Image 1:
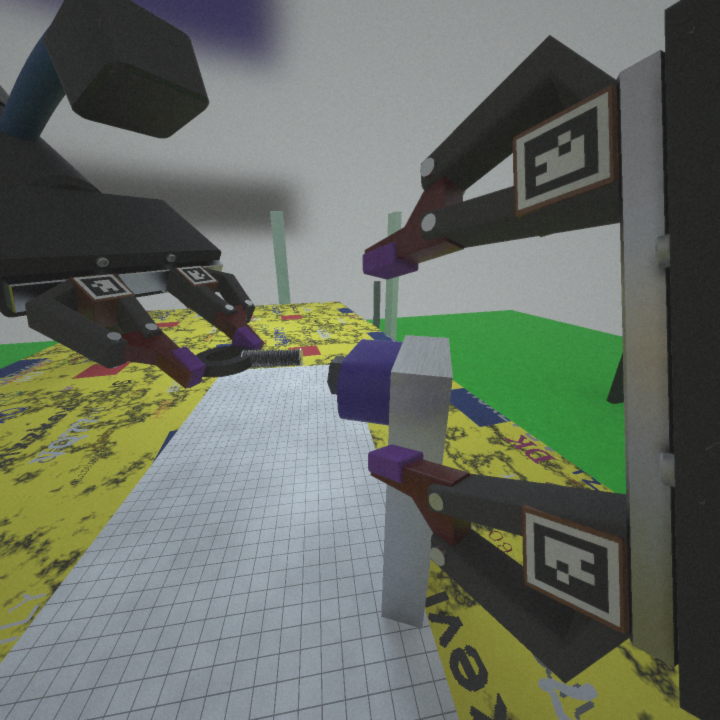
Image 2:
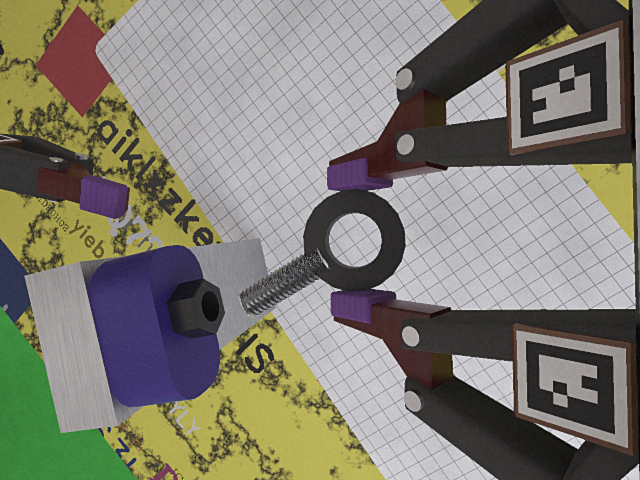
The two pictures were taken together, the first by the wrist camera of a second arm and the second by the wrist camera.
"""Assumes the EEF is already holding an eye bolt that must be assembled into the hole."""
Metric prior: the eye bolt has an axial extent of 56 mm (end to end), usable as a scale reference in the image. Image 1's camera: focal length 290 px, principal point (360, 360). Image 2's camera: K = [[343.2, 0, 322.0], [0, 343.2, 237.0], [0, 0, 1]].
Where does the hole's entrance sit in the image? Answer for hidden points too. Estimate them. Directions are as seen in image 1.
(333, 374)
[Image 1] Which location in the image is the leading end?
(301, 357)
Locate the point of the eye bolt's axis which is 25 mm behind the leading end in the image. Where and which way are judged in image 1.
(254, 359)
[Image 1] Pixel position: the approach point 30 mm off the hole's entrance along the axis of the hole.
(282, 369)
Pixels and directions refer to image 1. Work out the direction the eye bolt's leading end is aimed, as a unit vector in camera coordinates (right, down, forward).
[1.00, -0.04, 0.06]
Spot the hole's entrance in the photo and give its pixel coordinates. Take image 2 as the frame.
(210, 306)
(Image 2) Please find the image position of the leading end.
(247, 304)
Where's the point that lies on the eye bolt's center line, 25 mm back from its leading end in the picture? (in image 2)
(311, 266)
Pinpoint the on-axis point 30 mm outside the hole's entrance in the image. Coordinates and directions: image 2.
(288, 290)
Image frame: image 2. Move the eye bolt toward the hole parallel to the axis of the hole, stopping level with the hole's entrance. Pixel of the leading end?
(198, 314)
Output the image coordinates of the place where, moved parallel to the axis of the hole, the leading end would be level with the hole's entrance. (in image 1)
(333, 360)
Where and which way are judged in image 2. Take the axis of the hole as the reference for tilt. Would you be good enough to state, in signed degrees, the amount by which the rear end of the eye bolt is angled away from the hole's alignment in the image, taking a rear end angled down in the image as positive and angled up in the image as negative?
-18°
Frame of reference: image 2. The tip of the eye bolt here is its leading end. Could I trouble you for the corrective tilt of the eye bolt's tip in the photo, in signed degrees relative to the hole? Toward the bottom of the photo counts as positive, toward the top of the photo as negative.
-18°
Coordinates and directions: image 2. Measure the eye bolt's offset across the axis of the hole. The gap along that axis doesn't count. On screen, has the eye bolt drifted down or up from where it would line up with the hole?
Down
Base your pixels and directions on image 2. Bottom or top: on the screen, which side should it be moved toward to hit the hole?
top
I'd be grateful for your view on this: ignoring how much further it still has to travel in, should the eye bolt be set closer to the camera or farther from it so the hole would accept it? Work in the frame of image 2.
farther
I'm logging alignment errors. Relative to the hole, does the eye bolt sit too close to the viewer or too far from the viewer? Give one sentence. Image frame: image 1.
It sits too close to the viewer.
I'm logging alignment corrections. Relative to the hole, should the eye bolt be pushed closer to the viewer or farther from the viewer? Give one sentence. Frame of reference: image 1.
It should be pushed farther from the viewer.
